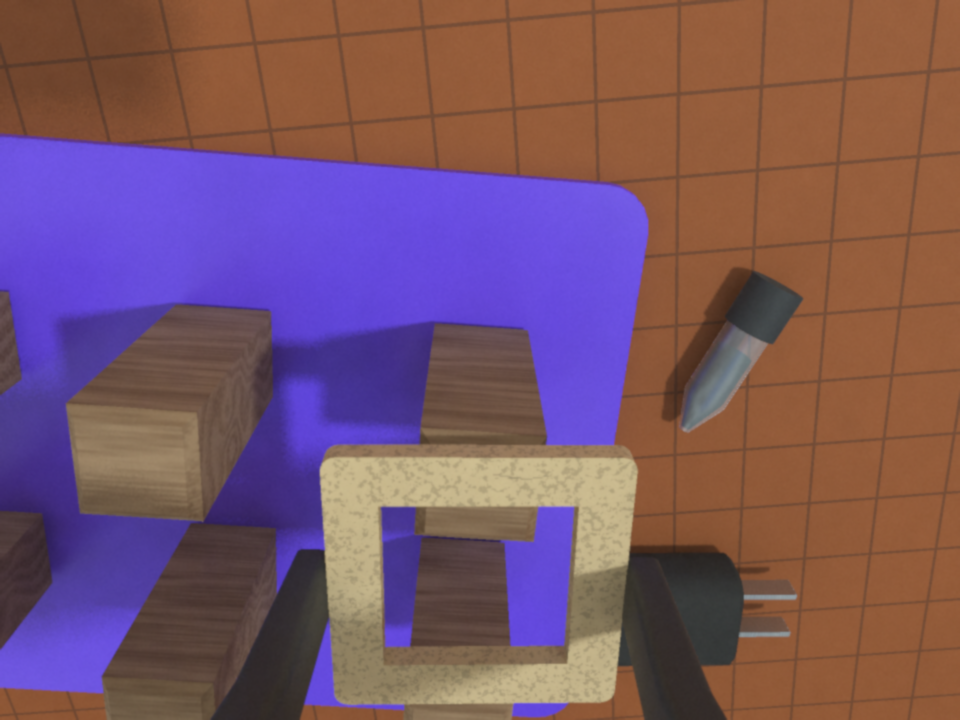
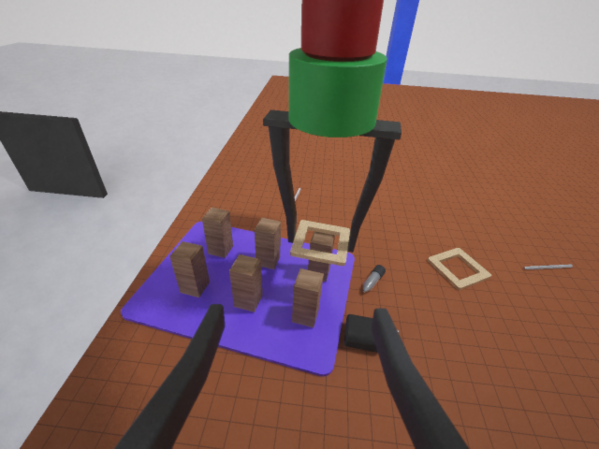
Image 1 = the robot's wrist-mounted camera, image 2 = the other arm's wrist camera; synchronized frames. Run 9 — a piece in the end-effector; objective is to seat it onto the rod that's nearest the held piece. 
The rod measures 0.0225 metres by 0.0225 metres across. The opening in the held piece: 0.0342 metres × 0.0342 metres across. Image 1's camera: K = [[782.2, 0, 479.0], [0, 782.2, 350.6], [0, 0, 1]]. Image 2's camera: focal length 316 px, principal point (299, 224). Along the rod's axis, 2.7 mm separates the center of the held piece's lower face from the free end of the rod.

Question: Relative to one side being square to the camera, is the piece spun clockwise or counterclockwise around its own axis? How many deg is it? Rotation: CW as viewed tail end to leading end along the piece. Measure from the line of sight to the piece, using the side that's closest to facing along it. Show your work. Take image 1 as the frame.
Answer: Across its leading end, its midline runs from (331, 572) to (619, 571)
Square to the camera, that would run from (332, 578) to (620, 565)
So it's rolled about 3° clockwise
Final answer: 3° clockwise
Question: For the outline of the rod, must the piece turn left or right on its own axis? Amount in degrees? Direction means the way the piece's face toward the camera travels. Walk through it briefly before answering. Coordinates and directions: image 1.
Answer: Across its leading end, its midline runs from (331, 572) to (619, 571)
Matched to the rod, that would run from (331, 565) to (618, 578)
So it's rolled about 4° left
Final answer: 4° right
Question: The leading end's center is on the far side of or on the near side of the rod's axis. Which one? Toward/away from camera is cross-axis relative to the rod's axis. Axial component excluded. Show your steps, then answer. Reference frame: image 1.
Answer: Image 1: leading end at (476, 572), rod at (479, 492)
Image 2: leading end at (321, 243), rod at (323, 235)
Let g be the gap along the axis, d the offset away from image 1's camera, and s the offset to the right in image 1
s ≈ -0.5 mm
In image 1 it looks 14.4 mm out along the axis: 0.53 g + 0.85 d = 14.4
In image 2 it looks -7.8 mm out along the axis: 0.76 g - 0.65 d - 0.03 s = -7.8
Solving: g = 2.7 mm, d = 15.2 mm
Final answer: Far side
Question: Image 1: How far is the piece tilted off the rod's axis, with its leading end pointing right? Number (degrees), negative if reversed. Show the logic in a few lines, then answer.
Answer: Leading end at (476, 572)
10 mm back along its center line: (478, 608)
If it were straight, that would be at (476, 609)
The difference has a component of 1.4 px right
At about 5.82 px/mm, that's 1.4 / 5.82 = 0.2 mm
Its tail end leans asin(0.2 / 10) = 1° that way, so its leading end points left
Final answer: -1
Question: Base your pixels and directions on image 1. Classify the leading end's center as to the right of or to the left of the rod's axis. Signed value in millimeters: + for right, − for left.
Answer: -0.5
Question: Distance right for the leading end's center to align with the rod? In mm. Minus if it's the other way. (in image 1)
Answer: 0.5
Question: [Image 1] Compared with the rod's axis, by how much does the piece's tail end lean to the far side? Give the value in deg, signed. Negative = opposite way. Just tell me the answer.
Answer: -1
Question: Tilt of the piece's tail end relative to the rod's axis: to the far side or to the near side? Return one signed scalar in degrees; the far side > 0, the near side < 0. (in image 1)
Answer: -1
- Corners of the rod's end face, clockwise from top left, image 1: (430, 443), (535, 450), (525, 539), (424, 532)
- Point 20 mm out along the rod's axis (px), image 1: (479, 562)
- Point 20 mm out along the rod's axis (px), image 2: (325, 220)
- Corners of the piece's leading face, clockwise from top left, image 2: (300, 223), (349, 232), (344, 267), (289, 256)
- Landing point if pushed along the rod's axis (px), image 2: (320, 245)
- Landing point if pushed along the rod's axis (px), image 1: (476, 563)
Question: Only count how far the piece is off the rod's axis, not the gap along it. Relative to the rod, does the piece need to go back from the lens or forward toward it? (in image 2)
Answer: Back from the lens, 15.2 mm.
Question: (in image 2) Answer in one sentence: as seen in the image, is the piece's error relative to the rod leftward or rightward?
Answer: Its error is leftward.
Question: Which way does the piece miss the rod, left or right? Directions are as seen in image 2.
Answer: left
